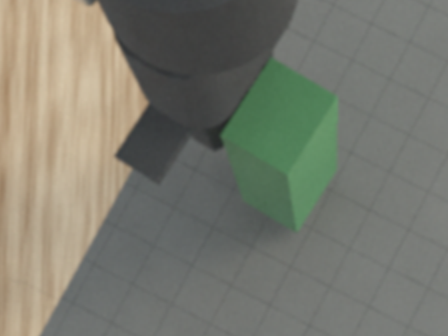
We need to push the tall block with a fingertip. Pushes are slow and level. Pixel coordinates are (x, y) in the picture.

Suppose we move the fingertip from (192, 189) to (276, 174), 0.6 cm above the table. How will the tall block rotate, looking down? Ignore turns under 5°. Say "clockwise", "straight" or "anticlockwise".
straight
